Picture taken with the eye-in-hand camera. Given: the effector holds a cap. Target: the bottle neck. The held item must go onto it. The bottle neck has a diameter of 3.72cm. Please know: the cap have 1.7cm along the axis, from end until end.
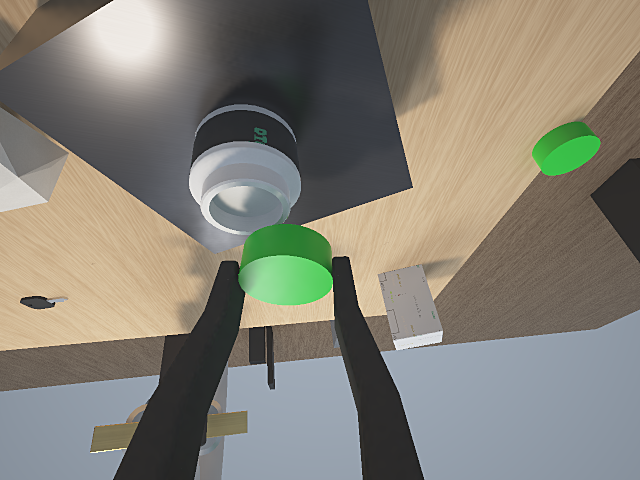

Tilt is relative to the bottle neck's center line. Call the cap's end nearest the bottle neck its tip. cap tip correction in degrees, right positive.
-7

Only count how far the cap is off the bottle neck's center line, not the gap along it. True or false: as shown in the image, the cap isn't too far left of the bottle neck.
True

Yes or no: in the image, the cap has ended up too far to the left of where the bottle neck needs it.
No

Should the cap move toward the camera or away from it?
toward

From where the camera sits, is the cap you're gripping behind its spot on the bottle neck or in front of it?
Behind

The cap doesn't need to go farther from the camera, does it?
No, it doesn't.

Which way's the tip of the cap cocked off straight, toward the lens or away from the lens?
Away

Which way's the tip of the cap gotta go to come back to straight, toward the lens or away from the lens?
Toward

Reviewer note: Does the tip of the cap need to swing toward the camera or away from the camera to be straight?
The tip needs to swing 5° toward the camera.
